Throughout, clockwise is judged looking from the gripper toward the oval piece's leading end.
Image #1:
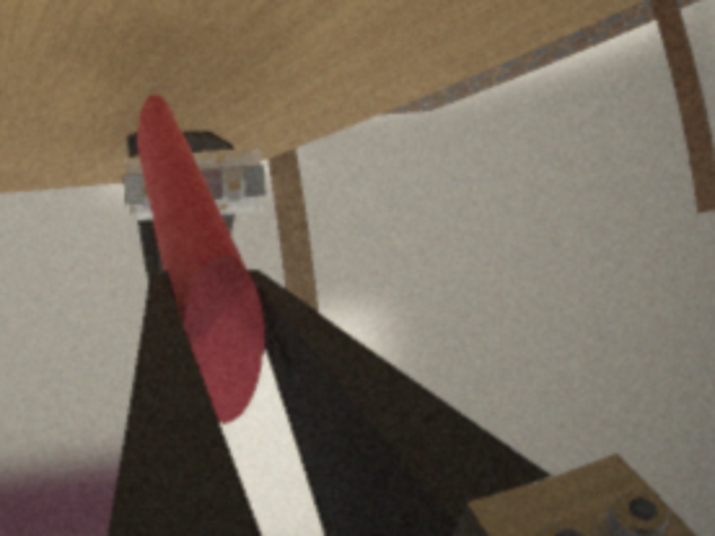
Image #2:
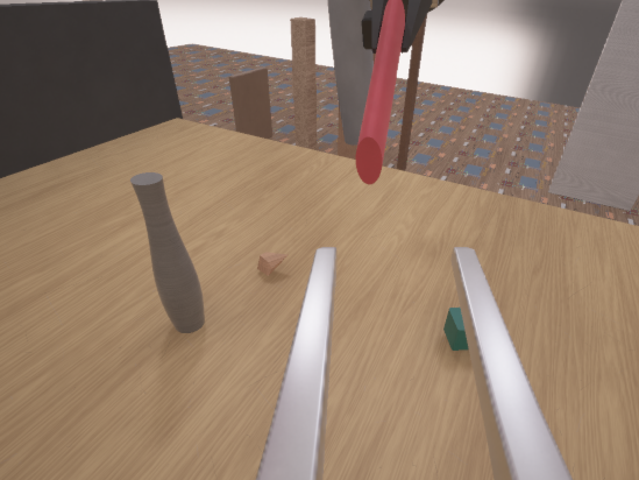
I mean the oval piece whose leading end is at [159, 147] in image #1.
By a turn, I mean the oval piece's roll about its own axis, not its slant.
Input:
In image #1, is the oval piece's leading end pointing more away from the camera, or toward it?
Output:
Away
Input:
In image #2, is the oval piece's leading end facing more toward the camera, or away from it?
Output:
Toward
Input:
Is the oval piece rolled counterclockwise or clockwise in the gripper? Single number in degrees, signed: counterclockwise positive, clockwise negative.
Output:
6
